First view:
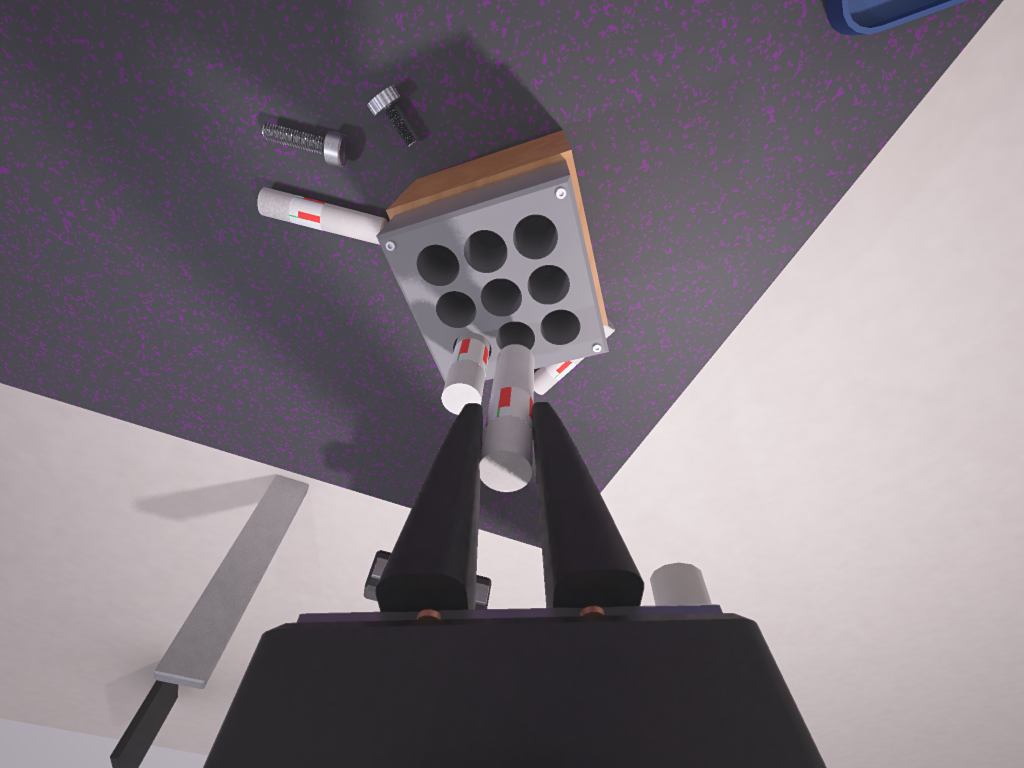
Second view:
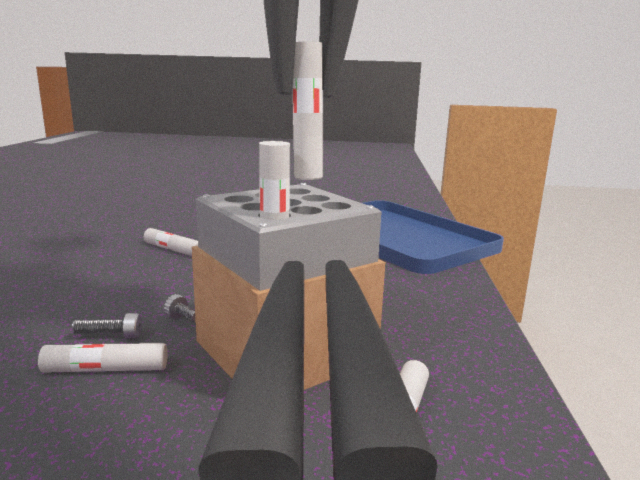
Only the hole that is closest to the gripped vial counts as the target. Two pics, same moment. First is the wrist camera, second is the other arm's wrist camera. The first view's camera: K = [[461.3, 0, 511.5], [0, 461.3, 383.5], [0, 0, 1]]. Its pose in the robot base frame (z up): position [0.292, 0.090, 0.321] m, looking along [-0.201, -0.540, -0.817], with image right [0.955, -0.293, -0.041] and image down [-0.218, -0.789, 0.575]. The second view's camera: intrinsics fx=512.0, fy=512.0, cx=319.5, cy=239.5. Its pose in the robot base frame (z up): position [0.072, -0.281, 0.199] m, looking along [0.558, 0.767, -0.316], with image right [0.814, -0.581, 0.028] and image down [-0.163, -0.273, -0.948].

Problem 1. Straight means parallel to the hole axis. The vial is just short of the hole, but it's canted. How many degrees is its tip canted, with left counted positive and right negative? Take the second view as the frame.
-1.9°
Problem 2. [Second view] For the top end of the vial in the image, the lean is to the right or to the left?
left
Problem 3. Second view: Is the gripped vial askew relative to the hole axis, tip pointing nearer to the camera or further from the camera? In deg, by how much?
4.1° nearer
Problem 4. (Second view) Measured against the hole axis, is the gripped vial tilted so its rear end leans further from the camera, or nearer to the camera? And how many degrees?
4.1° further
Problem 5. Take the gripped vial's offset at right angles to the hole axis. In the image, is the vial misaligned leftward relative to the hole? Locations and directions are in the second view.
No
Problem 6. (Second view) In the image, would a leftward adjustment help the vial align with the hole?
Yes
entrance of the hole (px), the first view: (515,338)
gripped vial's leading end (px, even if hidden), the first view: (515,360)
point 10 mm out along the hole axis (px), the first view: (514,348)
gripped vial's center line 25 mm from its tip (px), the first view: (513,387)
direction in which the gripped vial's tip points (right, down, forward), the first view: [0.05, -0.51, 0.86]
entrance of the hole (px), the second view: (306,210)
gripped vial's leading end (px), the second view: (308,178)
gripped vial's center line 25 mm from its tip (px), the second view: (308,137)
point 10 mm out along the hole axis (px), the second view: (306,194)
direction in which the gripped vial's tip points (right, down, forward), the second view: [0.01, 0.97, 0.25]
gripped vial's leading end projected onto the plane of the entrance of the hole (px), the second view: (307,210)
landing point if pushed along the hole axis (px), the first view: (517,338)
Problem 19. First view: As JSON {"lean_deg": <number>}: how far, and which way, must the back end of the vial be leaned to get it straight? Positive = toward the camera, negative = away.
{"lean_deg": -4.5}
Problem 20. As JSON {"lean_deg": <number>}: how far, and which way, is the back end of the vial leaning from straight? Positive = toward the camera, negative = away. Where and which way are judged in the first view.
{"lean_deg": 4.5}
